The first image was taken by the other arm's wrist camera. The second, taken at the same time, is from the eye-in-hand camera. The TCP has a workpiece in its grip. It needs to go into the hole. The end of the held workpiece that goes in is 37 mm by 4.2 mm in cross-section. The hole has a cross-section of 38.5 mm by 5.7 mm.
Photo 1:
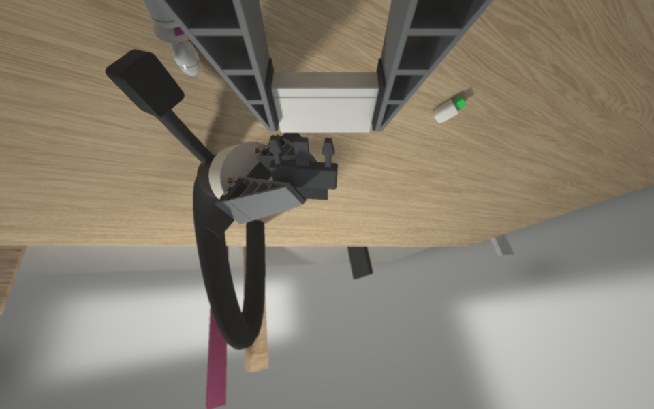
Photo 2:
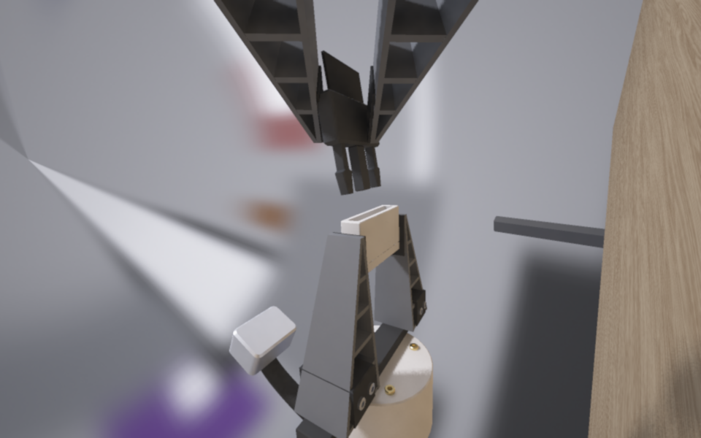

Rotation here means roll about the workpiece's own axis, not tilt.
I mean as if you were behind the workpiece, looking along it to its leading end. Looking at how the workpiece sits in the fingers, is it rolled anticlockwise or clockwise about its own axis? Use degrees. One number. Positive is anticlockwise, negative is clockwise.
-29
